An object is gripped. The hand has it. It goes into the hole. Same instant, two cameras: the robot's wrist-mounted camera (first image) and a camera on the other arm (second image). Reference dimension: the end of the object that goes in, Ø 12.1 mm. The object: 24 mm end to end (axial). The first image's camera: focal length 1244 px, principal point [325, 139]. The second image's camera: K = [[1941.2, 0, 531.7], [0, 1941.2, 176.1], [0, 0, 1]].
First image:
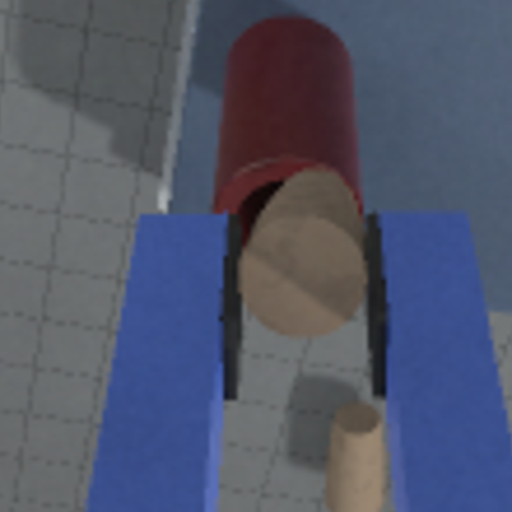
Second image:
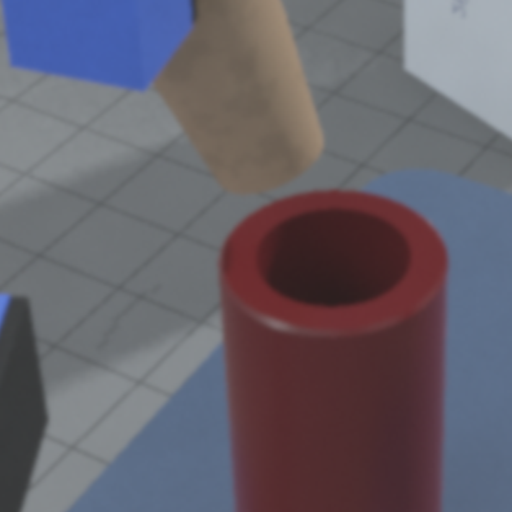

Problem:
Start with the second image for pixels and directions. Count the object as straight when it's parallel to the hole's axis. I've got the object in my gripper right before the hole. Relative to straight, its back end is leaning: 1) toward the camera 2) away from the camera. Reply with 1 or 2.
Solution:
2
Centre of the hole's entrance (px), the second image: [333, 256]
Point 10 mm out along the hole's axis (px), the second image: [331, 160]
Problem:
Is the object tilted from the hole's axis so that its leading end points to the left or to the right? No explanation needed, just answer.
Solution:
Right
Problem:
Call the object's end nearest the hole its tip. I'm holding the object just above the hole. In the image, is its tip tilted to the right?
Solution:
Yes
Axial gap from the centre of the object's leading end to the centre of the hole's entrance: 6.3 mm
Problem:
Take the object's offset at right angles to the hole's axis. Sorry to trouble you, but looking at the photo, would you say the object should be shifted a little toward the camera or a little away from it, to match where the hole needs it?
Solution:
toward
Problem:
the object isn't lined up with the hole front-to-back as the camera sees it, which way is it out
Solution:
back, away from the camera
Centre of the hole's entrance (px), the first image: [287, 222]
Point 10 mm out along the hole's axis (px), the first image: [287, 272]
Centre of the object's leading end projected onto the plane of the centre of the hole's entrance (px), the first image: [314, 178]
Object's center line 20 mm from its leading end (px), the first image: [305, 263]
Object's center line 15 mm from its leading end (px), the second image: [200, 11]
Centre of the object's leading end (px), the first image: [315, 208]
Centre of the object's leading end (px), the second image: [270, 158]
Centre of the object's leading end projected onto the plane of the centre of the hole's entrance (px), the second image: [272, 217]
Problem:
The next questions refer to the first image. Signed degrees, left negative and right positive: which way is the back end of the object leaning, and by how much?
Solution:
-3.8°
